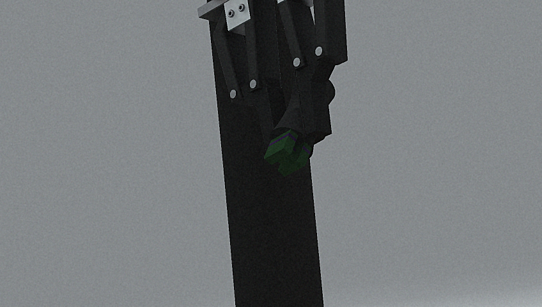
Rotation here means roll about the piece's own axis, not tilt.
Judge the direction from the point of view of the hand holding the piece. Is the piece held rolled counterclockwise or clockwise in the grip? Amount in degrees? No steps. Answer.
clockwise, 4.7 degrees
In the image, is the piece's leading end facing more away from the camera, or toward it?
toward
